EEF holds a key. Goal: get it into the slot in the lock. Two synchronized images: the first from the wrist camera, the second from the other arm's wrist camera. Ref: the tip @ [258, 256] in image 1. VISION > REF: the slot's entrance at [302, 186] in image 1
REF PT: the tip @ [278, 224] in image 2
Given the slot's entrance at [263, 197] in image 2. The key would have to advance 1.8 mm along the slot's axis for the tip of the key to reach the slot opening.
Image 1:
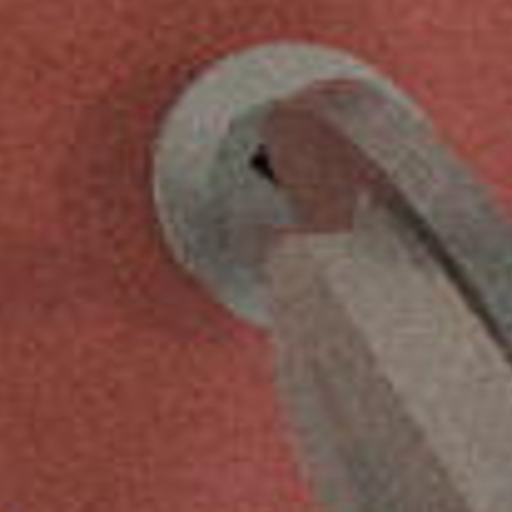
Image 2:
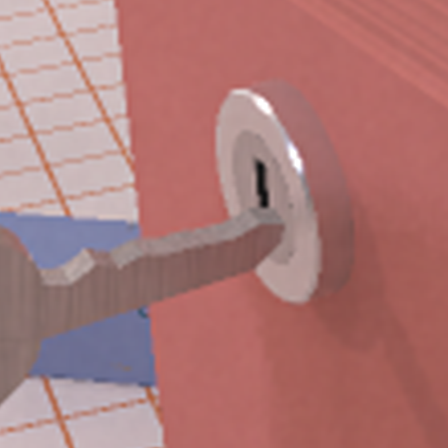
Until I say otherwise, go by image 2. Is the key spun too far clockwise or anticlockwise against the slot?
clockwise
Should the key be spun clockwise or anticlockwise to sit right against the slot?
anticlockwise
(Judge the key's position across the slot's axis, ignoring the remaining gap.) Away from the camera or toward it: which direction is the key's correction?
Away from the camera.
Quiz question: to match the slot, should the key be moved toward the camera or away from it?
Away from it
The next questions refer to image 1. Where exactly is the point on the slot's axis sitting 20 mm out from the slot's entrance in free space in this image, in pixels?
[383, 192]
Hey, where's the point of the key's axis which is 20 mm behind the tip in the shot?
[333, 273]
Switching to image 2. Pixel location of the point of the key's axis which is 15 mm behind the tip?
[146, 267]
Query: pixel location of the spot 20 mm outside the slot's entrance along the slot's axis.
[90, 252]
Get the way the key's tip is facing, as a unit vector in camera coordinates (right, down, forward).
[0.88, -0.21, 0.42]
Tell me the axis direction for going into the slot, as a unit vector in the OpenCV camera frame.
[0.88, -0.21, 0.42]
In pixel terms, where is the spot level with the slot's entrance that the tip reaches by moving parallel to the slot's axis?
[293, 219]
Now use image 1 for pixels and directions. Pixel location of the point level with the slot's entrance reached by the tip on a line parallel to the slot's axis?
[252, 255]
